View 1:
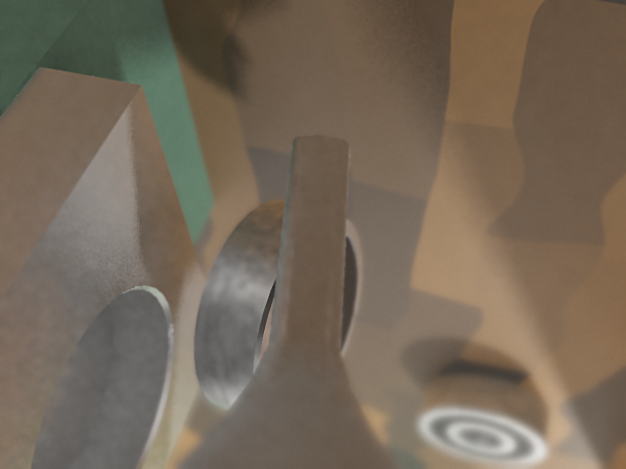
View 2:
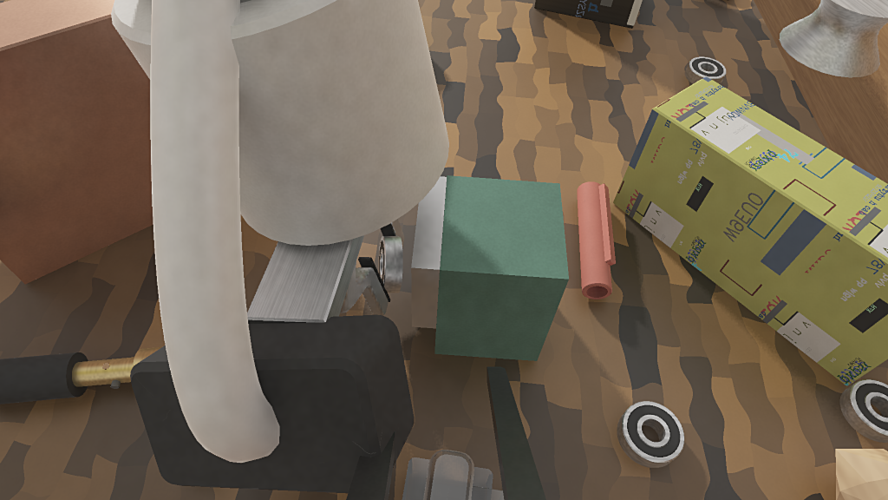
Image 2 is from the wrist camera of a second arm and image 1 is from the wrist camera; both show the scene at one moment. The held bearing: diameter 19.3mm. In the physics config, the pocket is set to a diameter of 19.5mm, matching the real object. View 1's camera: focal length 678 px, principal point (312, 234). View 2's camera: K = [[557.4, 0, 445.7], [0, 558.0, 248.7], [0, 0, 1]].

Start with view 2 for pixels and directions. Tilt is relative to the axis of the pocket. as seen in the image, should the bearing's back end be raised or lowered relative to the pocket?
it should be raised.
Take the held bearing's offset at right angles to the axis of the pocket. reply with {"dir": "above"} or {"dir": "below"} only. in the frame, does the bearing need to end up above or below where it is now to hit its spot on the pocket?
{"dir": "above"}
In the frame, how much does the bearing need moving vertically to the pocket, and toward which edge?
5.6 mm, toward the top edge
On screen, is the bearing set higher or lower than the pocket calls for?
lower
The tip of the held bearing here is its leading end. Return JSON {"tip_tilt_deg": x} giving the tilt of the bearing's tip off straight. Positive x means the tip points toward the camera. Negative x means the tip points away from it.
{"tip_tilt_deg": -13}
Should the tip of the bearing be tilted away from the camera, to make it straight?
No
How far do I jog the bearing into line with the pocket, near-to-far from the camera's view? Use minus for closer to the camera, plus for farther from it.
-13.1 mm
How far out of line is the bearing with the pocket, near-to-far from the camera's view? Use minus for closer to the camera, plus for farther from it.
+13.1 mm
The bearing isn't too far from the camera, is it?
Yes, it is.
